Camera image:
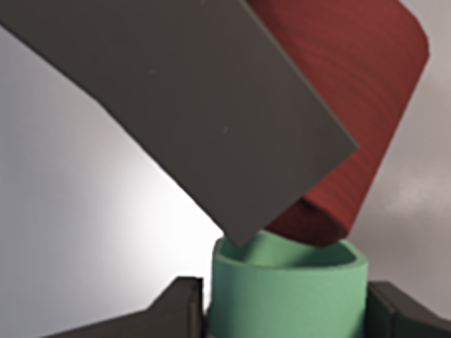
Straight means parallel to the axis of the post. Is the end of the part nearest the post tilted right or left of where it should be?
left

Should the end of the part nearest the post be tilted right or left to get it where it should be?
right

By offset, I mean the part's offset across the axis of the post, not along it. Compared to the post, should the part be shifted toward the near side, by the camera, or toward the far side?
Toward the far side, 11.7 mm.

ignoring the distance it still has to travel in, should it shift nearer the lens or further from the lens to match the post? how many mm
further from the lens, 11.7 mm

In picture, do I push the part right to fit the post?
Yes

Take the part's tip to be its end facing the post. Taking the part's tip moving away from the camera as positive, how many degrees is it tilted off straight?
-18°
